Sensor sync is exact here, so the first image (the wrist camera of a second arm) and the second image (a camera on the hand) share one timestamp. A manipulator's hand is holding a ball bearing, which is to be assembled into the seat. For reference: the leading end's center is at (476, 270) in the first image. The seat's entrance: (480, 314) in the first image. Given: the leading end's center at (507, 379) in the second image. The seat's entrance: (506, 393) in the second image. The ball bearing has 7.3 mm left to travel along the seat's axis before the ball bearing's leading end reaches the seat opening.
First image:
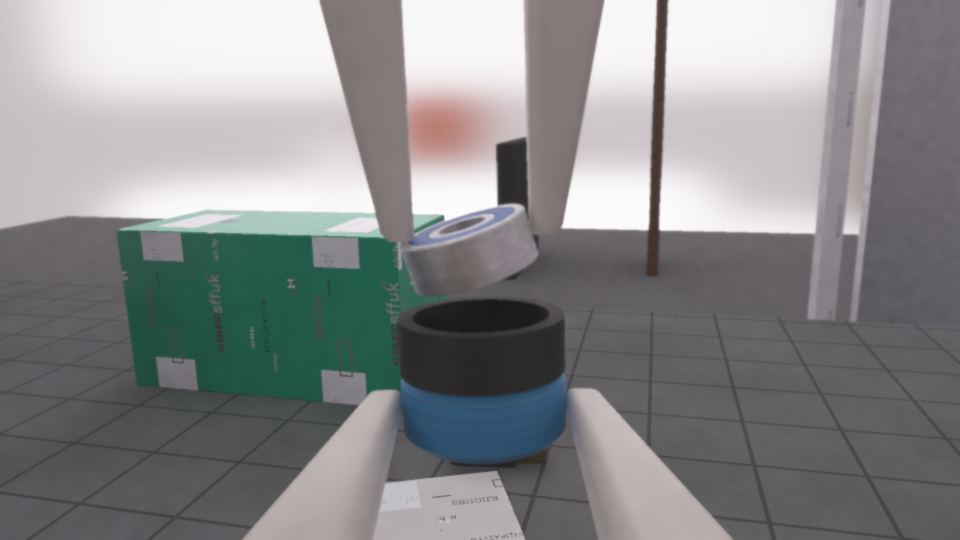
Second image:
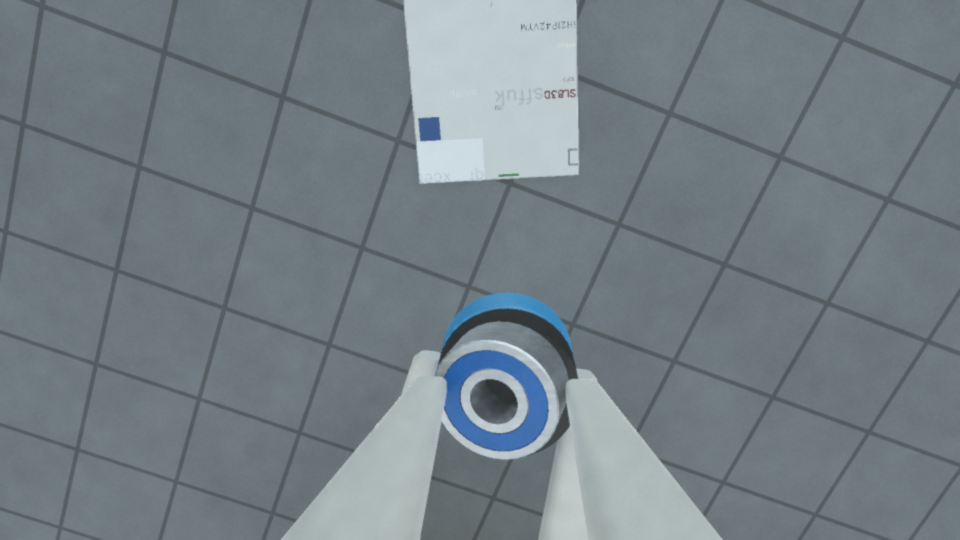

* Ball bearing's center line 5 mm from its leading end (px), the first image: (468, 247)
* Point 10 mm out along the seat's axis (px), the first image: (478, 263)
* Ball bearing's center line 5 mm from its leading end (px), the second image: (500, 390)
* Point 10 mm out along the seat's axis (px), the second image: (506, 415)
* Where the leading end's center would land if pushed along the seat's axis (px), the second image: (507, 365)
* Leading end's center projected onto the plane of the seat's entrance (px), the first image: (477, 306)
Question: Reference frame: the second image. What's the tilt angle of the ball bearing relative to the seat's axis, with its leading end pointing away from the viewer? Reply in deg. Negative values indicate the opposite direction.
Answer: -2
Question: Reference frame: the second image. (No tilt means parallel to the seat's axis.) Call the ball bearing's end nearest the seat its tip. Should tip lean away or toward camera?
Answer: away
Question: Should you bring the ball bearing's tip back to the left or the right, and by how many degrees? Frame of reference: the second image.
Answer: The left, 16°
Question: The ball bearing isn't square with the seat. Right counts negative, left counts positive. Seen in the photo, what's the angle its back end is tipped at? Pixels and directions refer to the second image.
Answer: 16°
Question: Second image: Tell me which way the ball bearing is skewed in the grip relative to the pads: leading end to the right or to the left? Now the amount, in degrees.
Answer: Right, 16 degrees
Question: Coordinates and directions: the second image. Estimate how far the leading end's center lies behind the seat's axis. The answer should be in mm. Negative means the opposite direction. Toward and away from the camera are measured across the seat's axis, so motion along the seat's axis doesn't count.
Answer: -6.7
